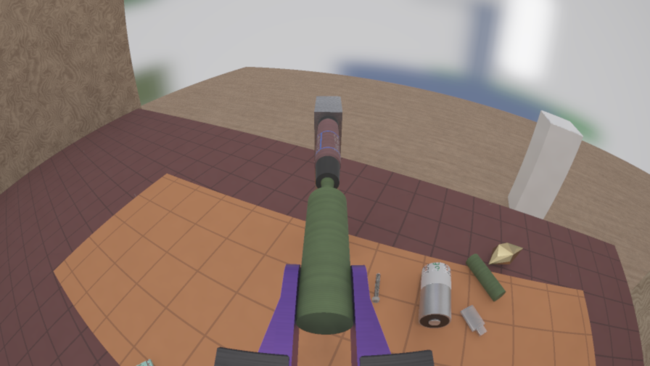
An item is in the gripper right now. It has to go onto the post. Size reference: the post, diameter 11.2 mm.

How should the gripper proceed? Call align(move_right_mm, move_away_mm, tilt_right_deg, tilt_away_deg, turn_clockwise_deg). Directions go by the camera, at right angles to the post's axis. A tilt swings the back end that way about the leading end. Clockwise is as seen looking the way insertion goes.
align(0.0, 0.0, 0, 0, 0)
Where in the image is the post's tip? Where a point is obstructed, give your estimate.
(327, 195)
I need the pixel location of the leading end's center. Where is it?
(327, 202)
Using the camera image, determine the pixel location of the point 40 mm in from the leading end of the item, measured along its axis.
(325, 294)
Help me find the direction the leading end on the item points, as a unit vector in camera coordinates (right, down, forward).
[0.01, -0.59, 0.80]
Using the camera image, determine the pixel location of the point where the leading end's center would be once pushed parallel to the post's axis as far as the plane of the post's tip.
(327, 195)
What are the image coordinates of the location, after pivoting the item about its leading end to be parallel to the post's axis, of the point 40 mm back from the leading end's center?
(326, 294)
